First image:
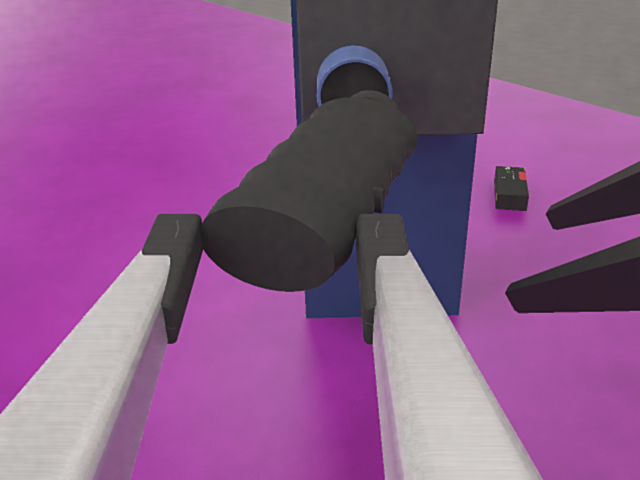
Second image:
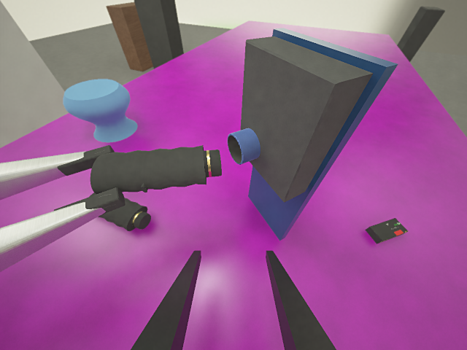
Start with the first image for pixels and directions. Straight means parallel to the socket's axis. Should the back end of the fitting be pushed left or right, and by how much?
Right, 19.6°
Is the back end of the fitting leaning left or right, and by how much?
Left, 19.6°
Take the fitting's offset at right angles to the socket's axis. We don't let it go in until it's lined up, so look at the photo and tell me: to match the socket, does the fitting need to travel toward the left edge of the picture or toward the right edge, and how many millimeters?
Toward the left edge, 4.2 mm
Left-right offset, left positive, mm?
-4.2 mm
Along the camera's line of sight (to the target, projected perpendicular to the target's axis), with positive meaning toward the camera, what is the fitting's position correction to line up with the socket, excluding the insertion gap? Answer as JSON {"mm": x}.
{"mm": 3.7}
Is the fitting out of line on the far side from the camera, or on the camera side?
On the far side from the camera, 3.7 mm.
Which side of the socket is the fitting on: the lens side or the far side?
the far side
